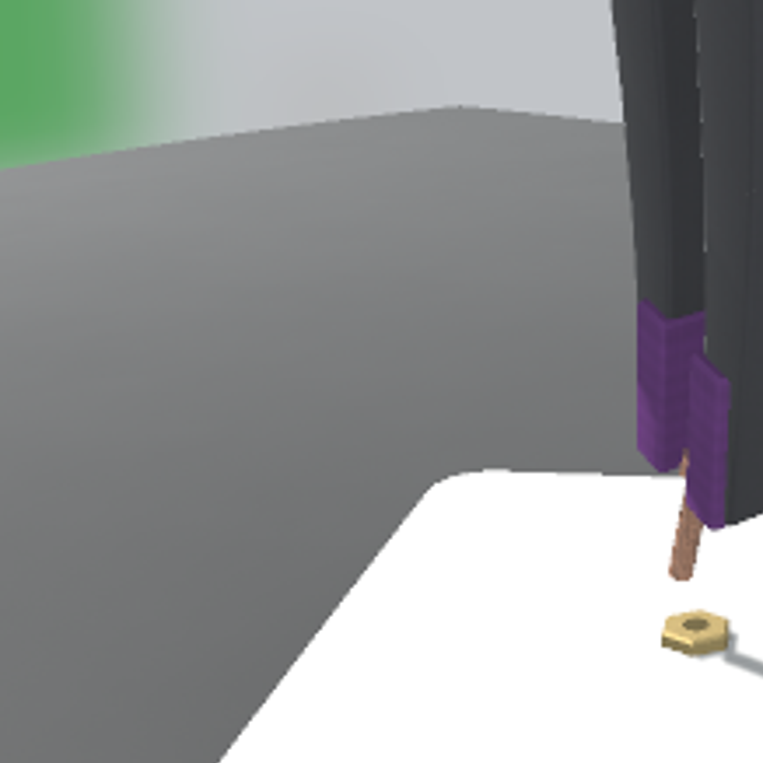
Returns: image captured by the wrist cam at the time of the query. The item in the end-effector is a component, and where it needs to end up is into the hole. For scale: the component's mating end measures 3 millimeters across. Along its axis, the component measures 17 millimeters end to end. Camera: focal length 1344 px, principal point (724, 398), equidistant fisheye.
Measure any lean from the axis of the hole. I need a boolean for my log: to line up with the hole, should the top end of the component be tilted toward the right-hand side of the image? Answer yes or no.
no
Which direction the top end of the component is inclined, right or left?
It is inclined to the right.
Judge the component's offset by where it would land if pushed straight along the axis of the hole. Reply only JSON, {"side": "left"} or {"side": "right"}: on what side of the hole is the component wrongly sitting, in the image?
{"side": "left"}
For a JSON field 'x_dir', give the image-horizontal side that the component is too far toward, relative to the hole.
left
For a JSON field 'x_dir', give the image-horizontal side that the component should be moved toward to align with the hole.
right
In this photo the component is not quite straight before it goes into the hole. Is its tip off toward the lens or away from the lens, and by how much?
Away from the lens, 15°
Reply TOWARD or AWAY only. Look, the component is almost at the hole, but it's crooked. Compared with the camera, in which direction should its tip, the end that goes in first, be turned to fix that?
TOWARD
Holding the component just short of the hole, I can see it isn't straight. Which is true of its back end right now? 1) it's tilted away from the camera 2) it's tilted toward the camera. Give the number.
2
